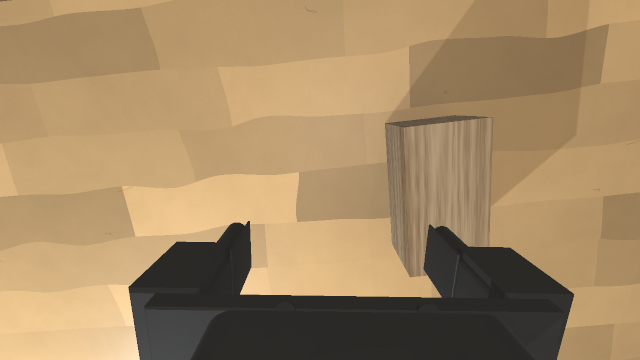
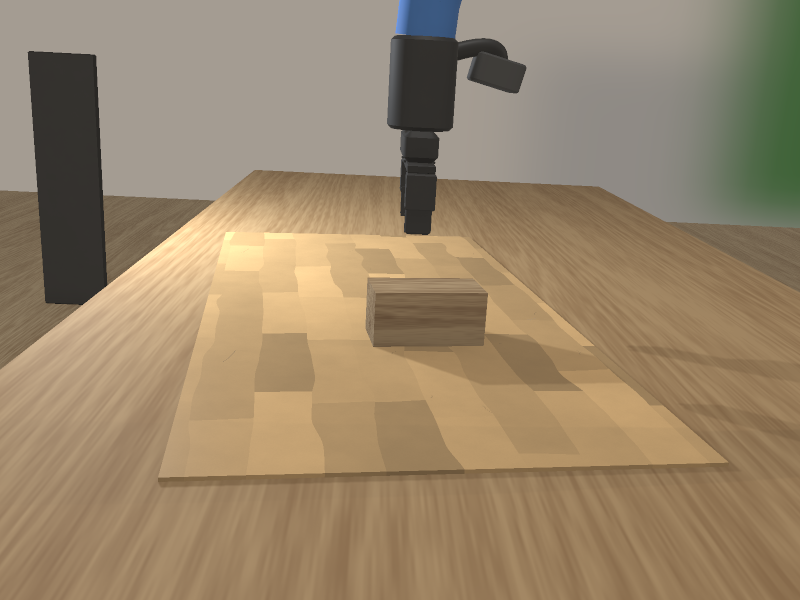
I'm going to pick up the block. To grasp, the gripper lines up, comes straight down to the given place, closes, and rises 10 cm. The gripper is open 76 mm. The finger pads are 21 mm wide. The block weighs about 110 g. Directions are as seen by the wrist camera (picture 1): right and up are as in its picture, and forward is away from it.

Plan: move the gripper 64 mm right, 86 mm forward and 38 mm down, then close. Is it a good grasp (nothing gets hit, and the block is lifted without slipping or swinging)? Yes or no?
No

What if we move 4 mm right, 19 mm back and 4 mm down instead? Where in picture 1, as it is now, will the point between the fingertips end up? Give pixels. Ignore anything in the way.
[351, 268]

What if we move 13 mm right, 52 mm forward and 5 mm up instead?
[353, 217]

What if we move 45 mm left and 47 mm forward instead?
[258, 226]

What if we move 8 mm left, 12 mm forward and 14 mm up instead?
[321, 210]

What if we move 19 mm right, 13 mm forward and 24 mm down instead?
[376, 290]

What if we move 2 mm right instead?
[342, 244]

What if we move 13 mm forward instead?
[336, 239]

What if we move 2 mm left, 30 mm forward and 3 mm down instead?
[331, 237]
